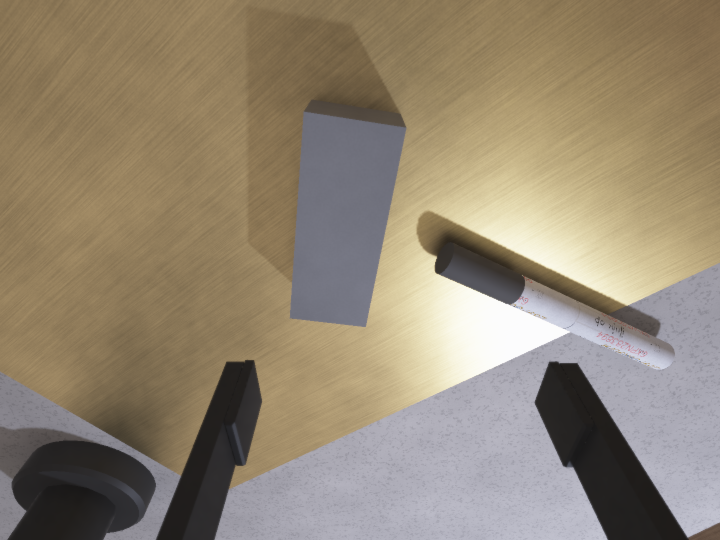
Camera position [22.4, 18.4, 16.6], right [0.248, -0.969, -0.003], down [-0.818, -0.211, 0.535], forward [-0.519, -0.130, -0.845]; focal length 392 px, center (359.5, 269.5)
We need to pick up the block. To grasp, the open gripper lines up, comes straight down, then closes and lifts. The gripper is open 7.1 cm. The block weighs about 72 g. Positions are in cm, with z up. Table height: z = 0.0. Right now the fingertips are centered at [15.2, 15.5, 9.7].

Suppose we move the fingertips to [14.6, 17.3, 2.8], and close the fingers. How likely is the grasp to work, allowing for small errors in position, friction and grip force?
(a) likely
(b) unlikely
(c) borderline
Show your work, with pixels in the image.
Open fingertips: [251, 250] and [426, 251]
Their height above the table: 2.8 cm
Way in: clear.
Between the pads: nothing. They close 0.3 cm short of it.
Answer: b
